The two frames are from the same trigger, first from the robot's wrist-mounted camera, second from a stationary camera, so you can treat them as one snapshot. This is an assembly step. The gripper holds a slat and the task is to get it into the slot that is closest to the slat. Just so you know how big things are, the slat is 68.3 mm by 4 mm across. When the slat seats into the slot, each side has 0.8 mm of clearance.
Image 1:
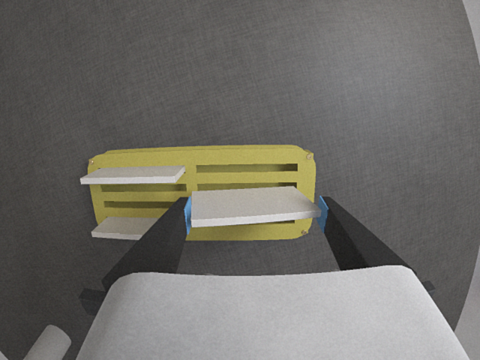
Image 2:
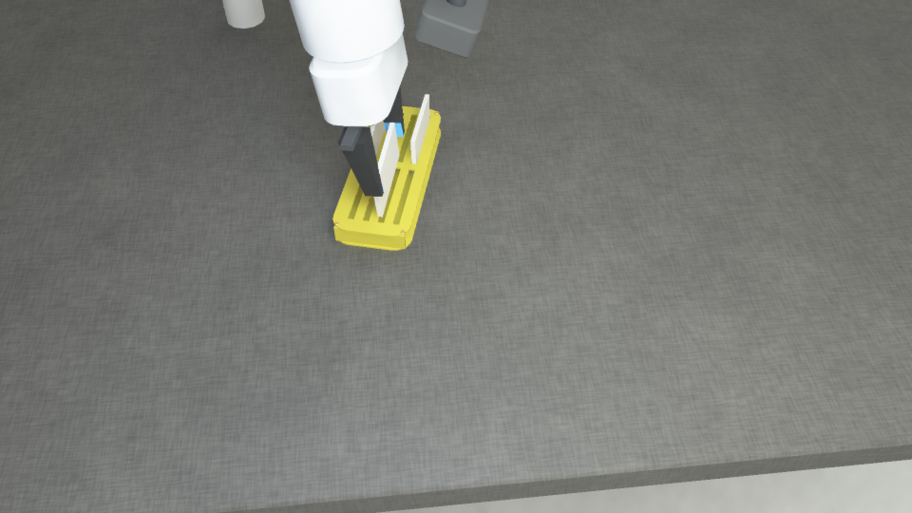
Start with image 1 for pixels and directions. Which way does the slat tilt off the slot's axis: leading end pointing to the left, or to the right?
left
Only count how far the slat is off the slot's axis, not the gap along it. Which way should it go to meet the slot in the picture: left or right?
Right
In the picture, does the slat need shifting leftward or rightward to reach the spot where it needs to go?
It needs shifting rightward.
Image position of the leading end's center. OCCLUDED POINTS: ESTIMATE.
(244, 191)
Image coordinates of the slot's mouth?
(247, 186)
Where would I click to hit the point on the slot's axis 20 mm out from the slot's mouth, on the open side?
(248, 196)
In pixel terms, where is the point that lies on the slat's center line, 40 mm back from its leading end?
(258, 216)
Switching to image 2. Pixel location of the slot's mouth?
(389, 194)
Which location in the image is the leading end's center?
(389, 185)
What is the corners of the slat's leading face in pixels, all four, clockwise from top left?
(395, 154), (399, 155), (382, 217), (377, 216)
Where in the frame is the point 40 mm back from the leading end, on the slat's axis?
(383, 156)
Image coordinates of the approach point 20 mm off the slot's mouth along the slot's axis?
(388, 177)
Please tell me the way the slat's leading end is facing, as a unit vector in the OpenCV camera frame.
[0.03, 0.52, 0.85]
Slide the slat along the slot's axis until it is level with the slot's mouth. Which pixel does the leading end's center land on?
(389, 192)
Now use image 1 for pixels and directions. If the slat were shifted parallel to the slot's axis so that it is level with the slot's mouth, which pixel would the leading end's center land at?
(244, 187)
